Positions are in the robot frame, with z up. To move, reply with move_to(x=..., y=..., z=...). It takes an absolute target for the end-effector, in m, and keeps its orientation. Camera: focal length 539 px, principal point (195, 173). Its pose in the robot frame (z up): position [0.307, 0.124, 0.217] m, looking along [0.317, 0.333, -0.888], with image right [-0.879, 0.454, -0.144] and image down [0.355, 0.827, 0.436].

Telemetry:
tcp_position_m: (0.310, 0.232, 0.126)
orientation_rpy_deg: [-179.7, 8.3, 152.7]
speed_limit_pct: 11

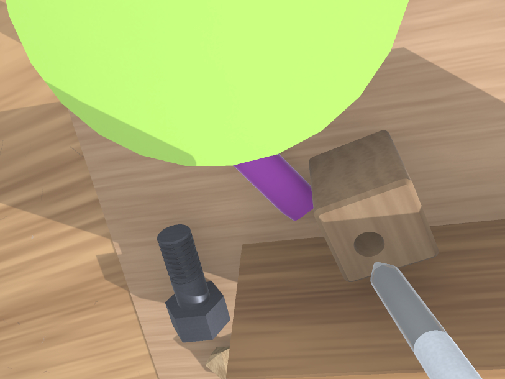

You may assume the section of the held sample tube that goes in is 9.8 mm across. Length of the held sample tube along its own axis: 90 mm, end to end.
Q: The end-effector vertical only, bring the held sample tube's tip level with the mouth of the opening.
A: move_to(x=0.310, y=0.232, z=0.115)
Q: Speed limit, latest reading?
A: 11%
